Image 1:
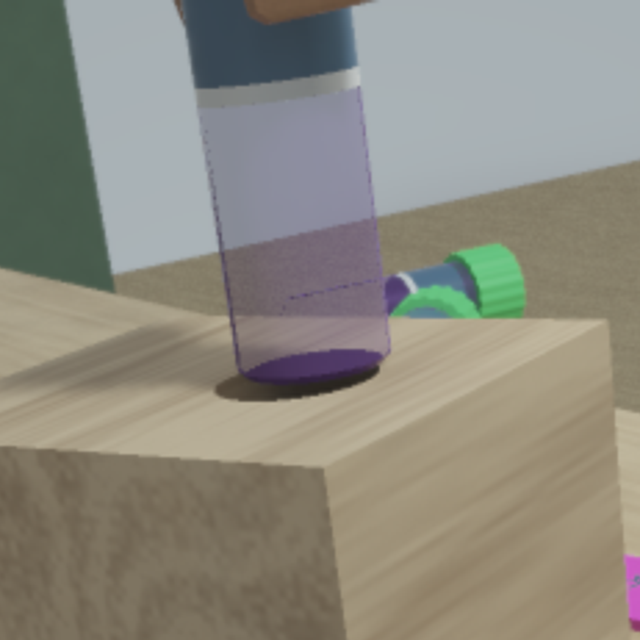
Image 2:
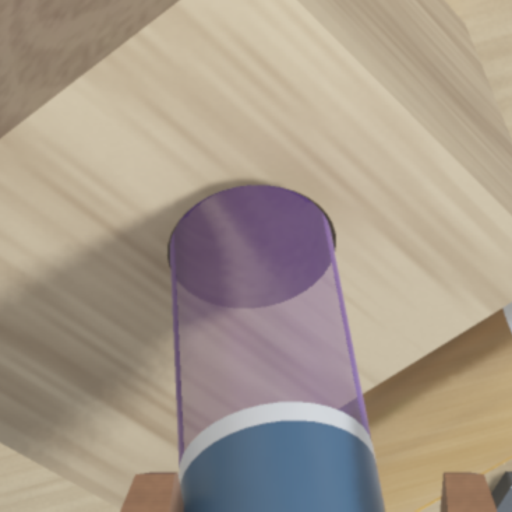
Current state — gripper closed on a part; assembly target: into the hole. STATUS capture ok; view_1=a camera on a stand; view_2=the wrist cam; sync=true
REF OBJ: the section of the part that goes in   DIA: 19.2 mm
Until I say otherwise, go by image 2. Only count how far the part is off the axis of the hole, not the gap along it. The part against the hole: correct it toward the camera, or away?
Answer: away
